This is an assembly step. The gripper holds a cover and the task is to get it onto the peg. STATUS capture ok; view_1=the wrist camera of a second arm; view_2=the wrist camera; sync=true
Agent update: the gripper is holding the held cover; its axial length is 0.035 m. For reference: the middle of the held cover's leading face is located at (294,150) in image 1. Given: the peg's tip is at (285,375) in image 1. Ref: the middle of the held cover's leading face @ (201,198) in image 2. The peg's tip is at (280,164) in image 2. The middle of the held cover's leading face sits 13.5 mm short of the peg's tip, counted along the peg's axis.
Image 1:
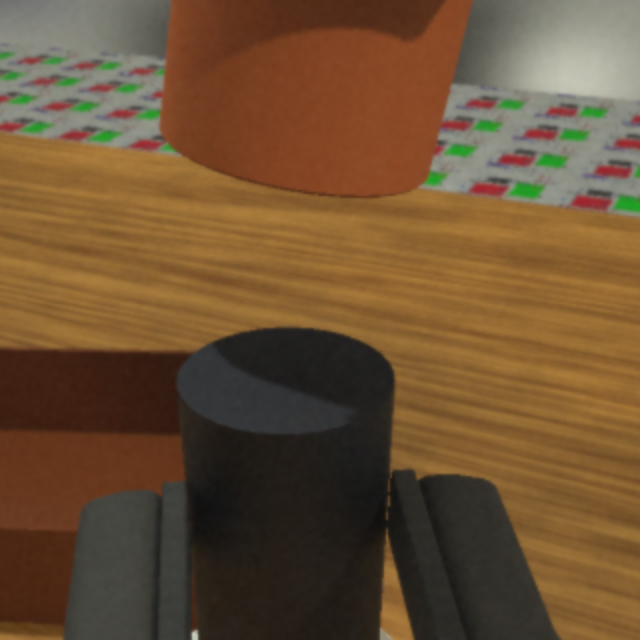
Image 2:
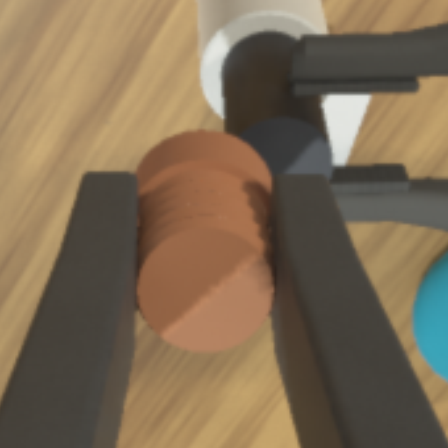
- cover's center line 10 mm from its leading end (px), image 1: (317,17)
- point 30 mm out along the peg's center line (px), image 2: (294,267)
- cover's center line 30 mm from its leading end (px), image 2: (204,276)
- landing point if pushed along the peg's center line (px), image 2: (199,155)
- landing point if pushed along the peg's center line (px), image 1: (295,304)
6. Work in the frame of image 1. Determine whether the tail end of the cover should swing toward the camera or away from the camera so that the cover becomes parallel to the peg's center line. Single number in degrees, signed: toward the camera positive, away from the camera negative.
1
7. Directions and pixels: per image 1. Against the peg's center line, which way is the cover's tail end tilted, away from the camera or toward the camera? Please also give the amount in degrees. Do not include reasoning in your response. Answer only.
away, 1°
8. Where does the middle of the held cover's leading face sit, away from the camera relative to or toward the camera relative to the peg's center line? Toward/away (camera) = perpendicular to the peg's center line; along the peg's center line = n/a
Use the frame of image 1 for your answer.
away
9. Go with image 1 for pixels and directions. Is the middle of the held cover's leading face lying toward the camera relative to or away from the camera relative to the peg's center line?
away
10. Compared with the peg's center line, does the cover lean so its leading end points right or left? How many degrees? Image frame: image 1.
left, 10°
